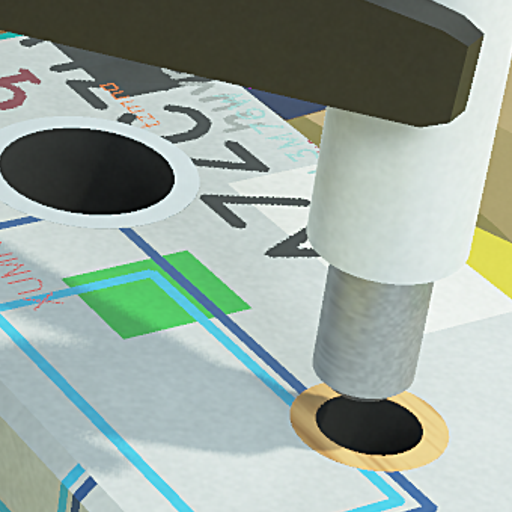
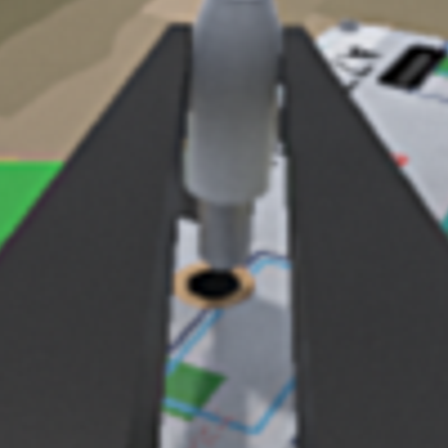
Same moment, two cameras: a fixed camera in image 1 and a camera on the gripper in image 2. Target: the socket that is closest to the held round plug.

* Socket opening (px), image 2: (213, 284)
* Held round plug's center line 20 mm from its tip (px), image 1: (400, 173)
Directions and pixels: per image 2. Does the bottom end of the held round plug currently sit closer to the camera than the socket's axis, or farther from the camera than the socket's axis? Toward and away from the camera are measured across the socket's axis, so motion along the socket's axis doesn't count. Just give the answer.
Closer
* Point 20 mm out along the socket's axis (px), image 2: (212, 173)
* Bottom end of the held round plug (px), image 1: (361, 380)
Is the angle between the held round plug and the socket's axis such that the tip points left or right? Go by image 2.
Left
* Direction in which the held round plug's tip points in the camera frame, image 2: [-0.05, 0.90, 0.43]
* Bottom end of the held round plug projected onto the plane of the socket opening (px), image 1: (351, 429)
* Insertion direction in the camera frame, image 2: [0.00, 0.90, 0.43]
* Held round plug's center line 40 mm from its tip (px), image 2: (238, 22)
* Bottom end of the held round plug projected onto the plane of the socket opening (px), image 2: (223, 287)
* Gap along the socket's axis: 5.0 mm
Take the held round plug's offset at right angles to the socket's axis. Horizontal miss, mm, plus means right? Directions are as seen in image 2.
1.6 mm
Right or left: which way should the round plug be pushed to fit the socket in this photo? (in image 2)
It should be pushed to the left.
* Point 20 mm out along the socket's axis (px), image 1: (412, 218)
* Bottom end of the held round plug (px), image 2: (223, 260)
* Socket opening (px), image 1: (369, 424)
